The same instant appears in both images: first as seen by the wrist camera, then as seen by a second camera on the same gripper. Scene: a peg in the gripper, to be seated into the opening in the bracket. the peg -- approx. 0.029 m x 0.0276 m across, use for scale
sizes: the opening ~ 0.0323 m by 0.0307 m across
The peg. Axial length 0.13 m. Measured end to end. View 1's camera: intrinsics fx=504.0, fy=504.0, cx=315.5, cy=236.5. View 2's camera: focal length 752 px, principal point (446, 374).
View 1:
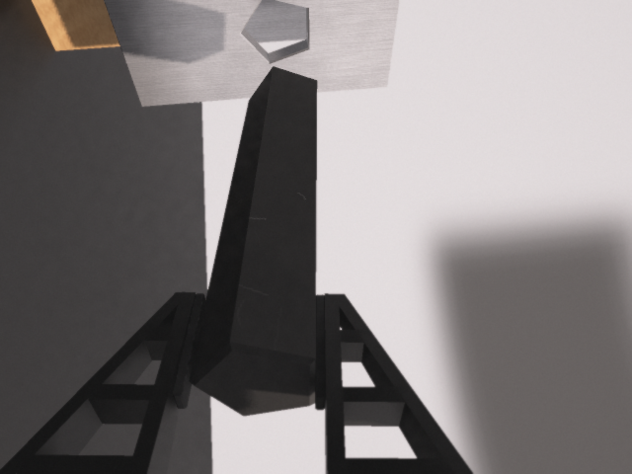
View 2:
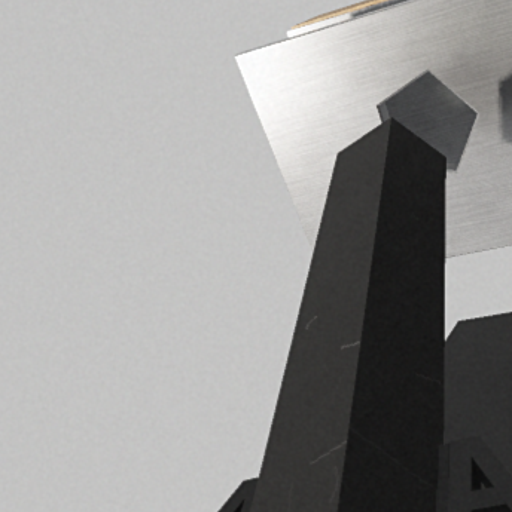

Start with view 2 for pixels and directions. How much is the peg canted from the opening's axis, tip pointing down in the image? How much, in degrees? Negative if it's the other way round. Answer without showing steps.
-9
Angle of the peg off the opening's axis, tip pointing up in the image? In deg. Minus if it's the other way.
9
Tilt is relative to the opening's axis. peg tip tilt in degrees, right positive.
-10
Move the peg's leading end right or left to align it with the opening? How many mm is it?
0 mm
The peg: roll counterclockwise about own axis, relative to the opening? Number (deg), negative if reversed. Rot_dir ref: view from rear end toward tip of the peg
-1
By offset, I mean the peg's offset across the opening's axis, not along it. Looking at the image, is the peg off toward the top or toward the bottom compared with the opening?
It's off toward the top of the image.
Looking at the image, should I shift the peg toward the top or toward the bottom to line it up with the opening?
Shift it toward the bottom of the image.
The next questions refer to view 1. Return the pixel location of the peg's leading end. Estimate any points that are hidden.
(286, 99)
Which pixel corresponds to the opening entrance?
(278, 31)
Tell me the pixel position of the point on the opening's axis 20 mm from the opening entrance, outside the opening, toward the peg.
(281, 58)
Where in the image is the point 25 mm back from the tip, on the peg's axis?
(283, 131)
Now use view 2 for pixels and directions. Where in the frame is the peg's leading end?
(392, 169)
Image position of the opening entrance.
(427, 126)
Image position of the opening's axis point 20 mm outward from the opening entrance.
(413, 144)
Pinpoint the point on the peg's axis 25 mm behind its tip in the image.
(386, 217)
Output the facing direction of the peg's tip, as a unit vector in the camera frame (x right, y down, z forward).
[0.00, -0.68, 0.74]
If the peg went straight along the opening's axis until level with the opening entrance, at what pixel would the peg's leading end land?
(427, 124)
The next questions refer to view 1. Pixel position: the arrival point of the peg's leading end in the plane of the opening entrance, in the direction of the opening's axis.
(277, 33)
